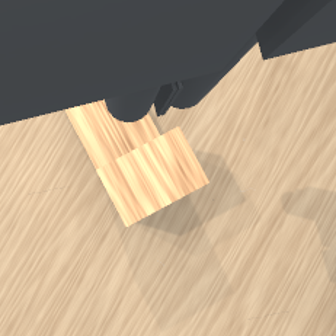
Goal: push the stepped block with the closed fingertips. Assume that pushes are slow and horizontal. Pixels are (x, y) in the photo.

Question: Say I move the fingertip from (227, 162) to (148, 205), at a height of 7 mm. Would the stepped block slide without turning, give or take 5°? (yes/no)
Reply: no
